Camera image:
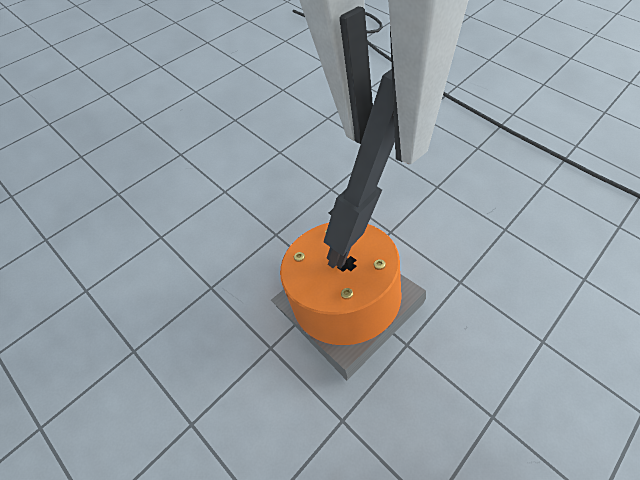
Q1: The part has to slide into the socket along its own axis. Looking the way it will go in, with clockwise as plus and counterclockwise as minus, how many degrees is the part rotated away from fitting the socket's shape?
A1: -11°
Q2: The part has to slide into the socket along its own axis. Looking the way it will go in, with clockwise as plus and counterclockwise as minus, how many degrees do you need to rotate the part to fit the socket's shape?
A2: +11°
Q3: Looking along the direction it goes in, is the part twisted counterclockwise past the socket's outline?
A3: Yes.
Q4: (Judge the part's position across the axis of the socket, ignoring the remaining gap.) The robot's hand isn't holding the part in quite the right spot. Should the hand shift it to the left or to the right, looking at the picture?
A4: It should shift it to the right.
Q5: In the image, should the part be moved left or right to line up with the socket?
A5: Right
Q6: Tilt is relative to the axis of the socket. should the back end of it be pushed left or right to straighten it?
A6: left
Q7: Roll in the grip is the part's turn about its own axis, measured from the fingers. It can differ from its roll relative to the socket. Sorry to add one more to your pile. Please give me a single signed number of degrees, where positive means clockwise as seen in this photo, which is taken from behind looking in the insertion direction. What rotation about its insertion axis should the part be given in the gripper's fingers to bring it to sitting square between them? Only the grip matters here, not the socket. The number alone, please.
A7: 12
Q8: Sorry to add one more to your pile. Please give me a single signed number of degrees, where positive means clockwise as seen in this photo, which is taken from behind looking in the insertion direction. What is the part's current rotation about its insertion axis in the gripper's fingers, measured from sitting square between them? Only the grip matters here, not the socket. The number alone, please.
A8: -12
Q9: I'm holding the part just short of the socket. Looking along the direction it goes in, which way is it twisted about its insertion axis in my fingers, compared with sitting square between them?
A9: Counterclockwise
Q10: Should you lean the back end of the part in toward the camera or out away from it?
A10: away
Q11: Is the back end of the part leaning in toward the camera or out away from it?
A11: toward
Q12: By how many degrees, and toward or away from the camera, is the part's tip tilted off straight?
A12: 10 degrees, away from the camera.
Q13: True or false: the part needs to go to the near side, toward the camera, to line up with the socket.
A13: True
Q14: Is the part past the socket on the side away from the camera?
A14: Yes
